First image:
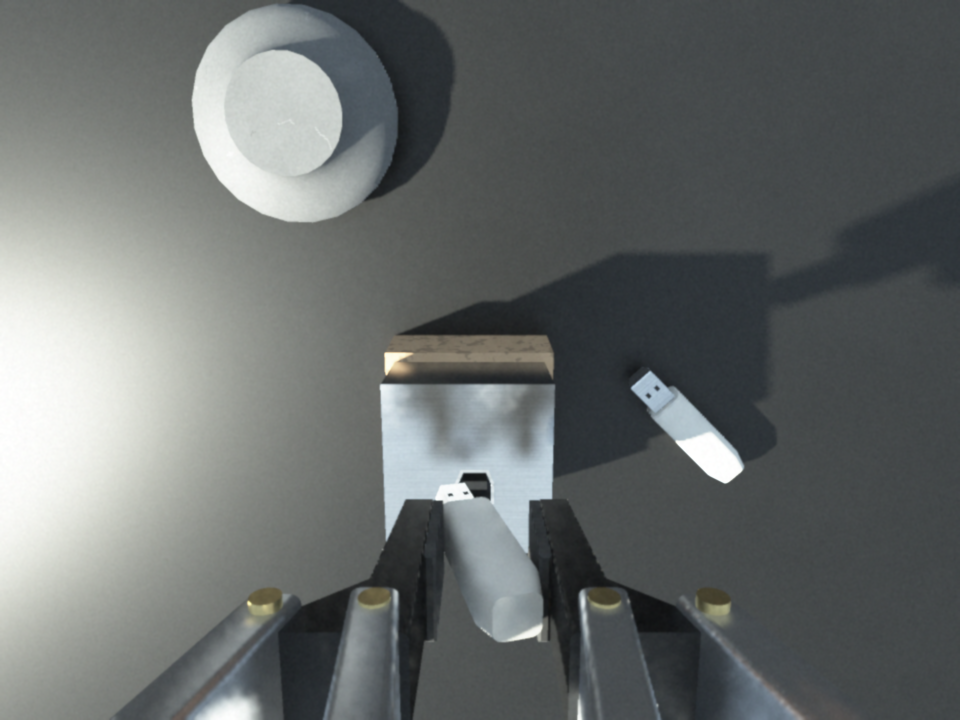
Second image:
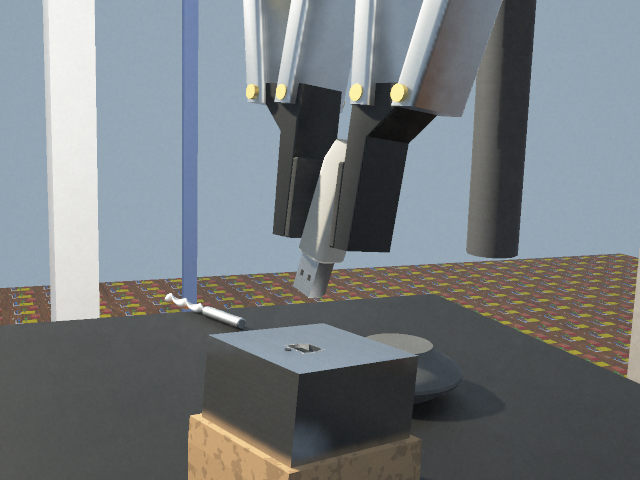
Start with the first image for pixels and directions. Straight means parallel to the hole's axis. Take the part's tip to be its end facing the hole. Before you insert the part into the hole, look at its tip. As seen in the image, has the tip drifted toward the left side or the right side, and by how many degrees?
The left side, 16 degrees

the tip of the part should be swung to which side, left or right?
right

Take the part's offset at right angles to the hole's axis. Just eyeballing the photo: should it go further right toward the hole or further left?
It should go further right.

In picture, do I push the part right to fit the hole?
Yes

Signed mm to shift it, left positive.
-5.2 mm

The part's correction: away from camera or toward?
Away from the camera.
